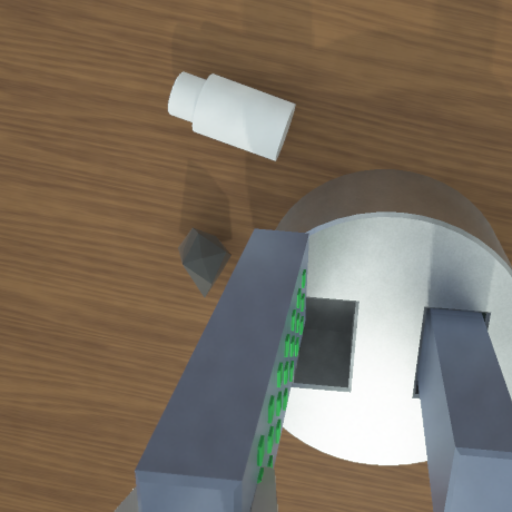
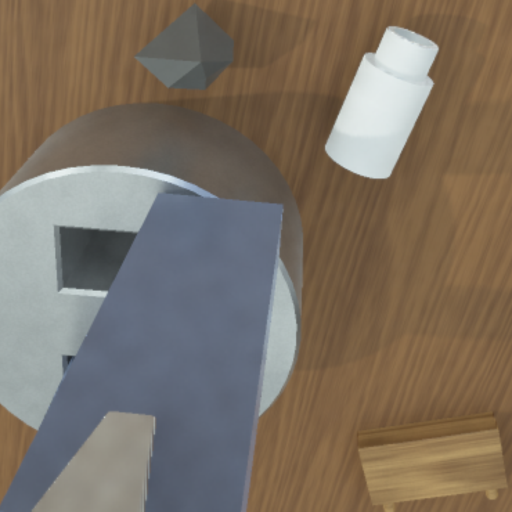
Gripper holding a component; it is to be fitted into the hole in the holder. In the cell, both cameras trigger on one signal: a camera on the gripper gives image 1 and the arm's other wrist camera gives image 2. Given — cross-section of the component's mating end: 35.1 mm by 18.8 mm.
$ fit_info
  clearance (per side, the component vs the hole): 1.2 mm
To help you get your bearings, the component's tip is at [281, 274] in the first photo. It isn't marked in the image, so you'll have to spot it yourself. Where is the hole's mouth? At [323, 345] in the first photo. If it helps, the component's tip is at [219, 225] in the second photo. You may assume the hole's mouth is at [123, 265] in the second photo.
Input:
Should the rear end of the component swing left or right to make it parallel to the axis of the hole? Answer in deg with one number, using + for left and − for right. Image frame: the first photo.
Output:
0
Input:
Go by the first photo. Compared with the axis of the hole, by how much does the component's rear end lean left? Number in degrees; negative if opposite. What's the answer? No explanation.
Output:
0
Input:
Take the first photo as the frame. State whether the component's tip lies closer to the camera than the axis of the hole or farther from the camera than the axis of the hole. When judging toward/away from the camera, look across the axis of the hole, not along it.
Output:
Closer
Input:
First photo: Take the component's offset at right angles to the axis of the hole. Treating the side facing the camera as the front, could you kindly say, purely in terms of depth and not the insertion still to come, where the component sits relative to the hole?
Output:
In front of it
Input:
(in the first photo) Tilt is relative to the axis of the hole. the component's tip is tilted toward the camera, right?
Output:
yes
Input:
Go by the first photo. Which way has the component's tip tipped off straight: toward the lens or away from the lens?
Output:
Toward the lens, by 2°.
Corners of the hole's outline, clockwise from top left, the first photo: [296, 298], [355, 303], [348, 389], [293, 384]
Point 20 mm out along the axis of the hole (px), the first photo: [318, 379]
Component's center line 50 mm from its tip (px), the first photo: [252, 362]
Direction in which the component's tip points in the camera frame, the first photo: [0.07, -0.38, 0.92]
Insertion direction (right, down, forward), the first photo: [0.06, -0.36, 0.93]
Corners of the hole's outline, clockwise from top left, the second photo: [58, 228], [186, 239], [185, 300], [61, 290]
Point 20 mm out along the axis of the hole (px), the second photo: [104, 306]
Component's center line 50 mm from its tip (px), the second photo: [186, 336]
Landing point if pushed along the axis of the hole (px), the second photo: [220, 224]
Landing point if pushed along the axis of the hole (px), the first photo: [281, 274]
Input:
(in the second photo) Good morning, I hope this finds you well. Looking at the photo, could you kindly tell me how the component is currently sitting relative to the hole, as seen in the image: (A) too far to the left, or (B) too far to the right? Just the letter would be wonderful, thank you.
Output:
B
